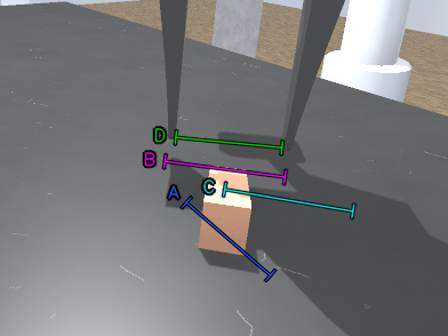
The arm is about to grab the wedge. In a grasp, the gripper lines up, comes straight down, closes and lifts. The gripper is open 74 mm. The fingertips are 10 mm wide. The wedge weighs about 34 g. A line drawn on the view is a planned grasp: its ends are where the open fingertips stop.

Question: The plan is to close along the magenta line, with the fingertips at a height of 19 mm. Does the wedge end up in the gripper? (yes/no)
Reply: no
